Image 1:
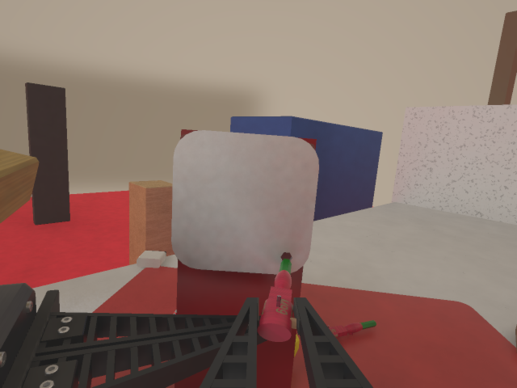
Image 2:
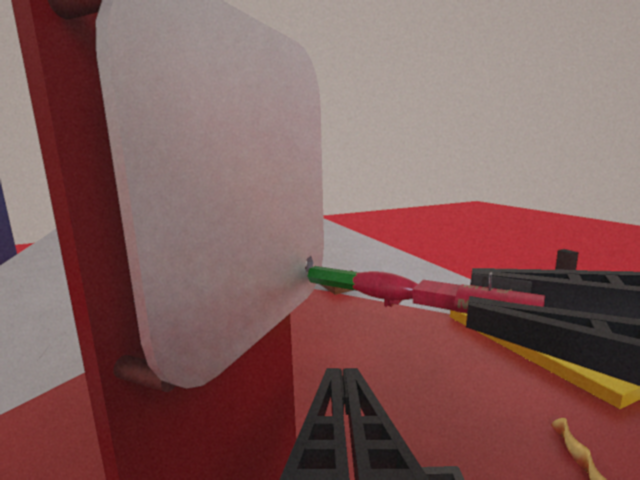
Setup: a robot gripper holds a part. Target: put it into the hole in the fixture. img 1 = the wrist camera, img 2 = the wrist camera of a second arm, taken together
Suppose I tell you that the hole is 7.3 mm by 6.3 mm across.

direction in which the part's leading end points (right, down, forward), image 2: [-0.84, -0.09, 0.53]
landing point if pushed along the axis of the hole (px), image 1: [286, 262]
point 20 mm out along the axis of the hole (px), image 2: [363, 271]
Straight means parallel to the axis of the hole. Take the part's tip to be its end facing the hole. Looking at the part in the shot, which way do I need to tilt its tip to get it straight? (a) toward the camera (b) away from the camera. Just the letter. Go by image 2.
a
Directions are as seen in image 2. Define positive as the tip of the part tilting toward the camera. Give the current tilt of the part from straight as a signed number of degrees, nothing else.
-9
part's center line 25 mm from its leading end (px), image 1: [283, 280]
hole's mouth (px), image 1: [286, 257]
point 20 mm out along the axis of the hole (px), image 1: [289, 271]
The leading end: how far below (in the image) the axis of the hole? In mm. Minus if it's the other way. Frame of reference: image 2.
+3
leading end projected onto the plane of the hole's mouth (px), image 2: [309, 273]
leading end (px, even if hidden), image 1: [286, 262]
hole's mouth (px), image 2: [309, 265]
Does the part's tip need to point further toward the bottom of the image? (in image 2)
Yes
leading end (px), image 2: [311, 273]
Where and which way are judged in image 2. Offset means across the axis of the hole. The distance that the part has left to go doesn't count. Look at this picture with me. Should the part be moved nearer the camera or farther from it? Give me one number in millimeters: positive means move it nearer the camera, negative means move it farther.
+1 mm
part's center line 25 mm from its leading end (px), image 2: [376, 284]
